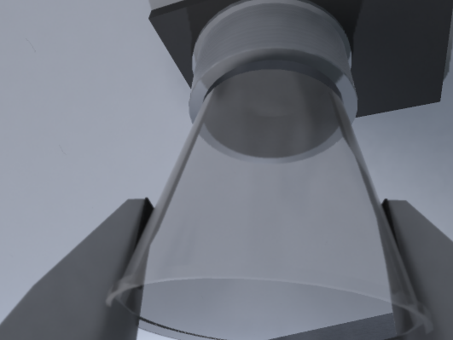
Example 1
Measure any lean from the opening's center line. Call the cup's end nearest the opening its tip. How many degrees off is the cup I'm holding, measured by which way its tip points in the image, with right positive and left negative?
3°
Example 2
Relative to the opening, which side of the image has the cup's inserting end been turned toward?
Right
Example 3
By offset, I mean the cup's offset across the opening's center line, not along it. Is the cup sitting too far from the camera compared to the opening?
No
